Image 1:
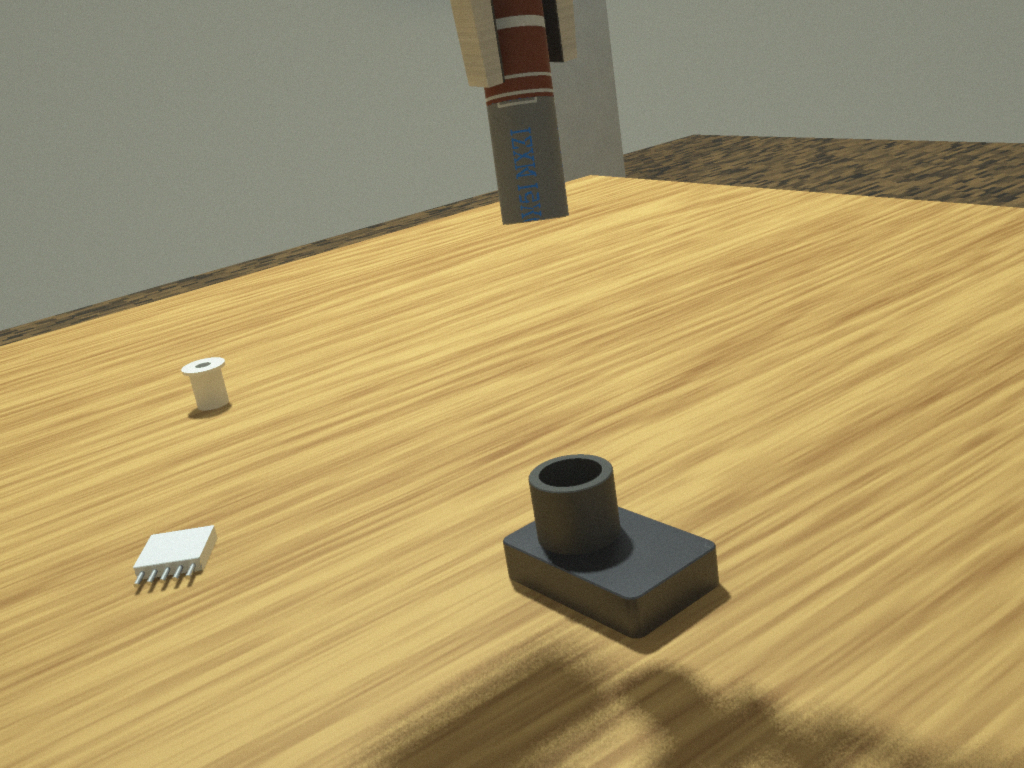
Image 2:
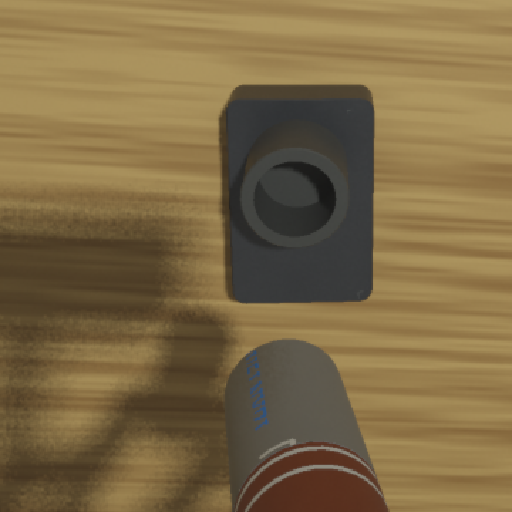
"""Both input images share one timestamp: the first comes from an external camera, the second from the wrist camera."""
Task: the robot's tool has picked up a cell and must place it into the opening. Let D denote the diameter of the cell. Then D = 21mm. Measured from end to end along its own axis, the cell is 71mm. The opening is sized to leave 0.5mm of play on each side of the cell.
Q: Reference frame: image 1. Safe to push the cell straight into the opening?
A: Not yet. Tilt the cell's rear end 11.9° closer to the camera, pivoting on its leading end. Move the cell 0.6 mm left and 0.7 mm closer to the camera. Then push it straight in.
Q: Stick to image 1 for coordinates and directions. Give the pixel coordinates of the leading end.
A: [535, 220]
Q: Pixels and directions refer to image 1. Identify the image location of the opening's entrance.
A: [570, 472]
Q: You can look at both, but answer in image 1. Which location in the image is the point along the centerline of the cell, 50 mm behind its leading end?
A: [514, 57]
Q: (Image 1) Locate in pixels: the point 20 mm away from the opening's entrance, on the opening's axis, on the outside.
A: [562, 418]
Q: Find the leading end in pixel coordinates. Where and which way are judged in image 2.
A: [283, 394]
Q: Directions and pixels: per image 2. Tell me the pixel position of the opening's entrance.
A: [294, 199]
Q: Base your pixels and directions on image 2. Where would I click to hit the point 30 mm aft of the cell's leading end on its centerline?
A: [303, 486]
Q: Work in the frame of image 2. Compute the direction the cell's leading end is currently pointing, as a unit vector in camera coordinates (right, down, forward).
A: [-0.23, -0.15, 0.96]
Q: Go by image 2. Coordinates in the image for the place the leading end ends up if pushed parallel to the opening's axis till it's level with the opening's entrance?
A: [298, 199]
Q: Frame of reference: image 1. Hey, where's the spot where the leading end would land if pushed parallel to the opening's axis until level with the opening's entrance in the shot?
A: [571, 471]
